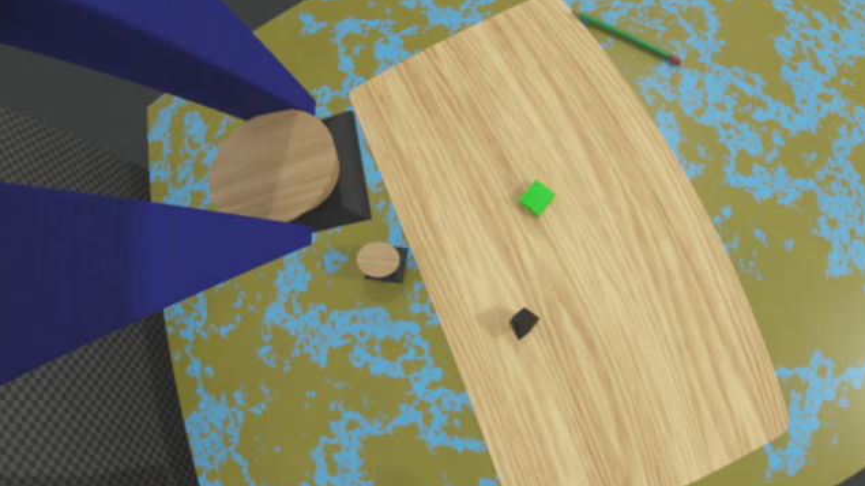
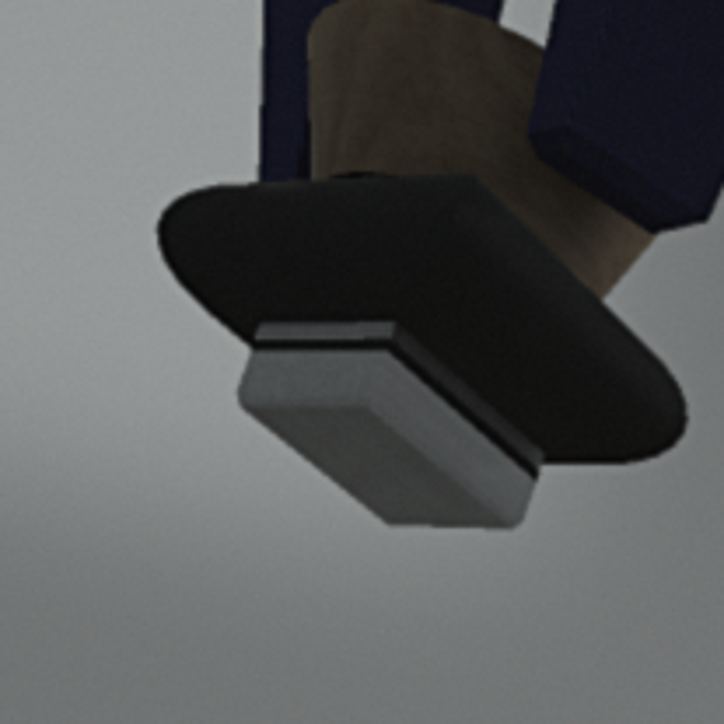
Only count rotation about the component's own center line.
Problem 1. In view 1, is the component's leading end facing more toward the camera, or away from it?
away
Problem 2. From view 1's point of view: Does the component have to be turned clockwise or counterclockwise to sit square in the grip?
clockwise
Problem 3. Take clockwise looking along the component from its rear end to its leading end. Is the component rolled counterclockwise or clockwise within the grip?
counterclockwise
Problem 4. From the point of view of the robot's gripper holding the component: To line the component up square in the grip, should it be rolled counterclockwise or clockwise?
clockwise
